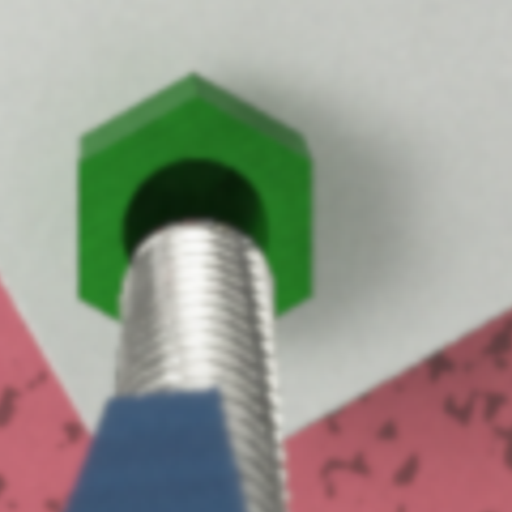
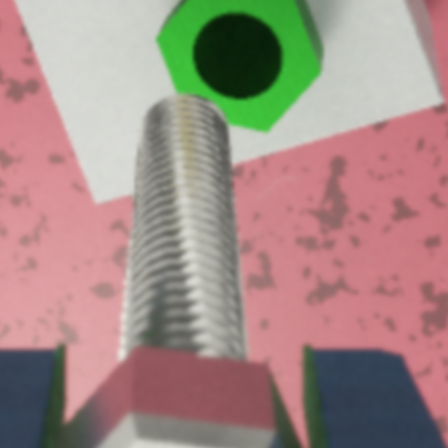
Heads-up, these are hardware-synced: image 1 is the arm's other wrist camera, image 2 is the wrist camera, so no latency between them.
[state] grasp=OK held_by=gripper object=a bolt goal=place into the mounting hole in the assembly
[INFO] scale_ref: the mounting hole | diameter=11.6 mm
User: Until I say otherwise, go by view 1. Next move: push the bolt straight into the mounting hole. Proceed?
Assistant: No. Swing the bolt's back end 4° to the right and 9° nearer to the camera, pivoting on its tip. Shift the bolt 3 mm further from the camera. Then push it straight in.
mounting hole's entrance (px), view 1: (195, 230)
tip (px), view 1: (198, 289)
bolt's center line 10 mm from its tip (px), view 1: (197, 371)
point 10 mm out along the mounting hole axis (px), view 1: (200, 272)
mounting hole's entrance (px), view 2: (237, 56)
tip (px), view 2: (184, 133)
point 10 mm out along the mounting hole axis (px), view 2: (227, 87)
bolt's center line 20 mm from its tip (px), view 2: (184, 246)
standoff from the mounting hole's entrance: 23 mm
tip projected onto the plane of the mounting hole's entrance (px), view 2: (212, 55)
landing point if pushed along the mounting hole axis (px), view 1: (187, 192)
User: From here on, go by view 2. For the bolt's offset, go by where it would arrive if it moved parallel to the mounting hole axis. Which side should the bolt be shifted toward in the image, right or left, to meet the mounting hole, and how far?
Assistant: Right, 3 mm
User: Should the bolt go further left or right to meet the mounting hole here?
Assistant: right
